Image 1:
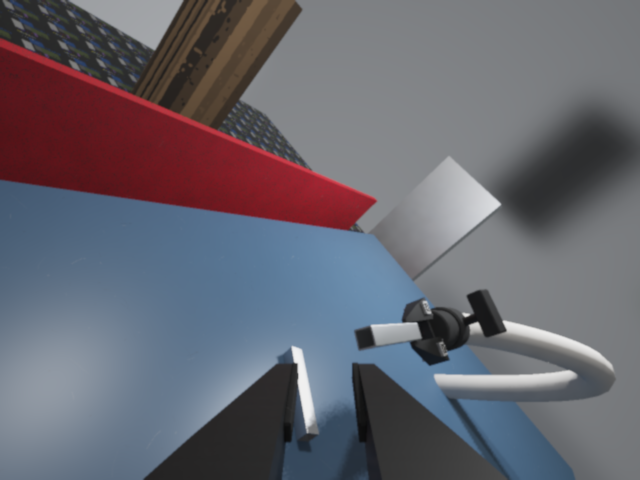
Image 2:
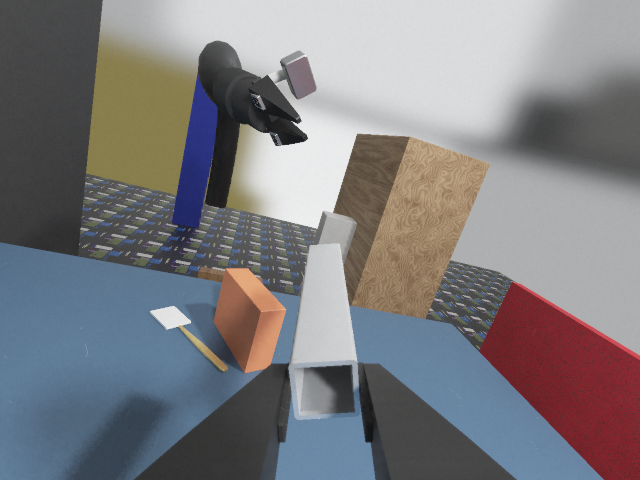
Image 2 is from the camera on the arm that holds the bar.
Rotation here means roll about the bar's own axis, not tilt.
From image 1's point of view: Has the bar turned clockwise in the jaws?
Yes
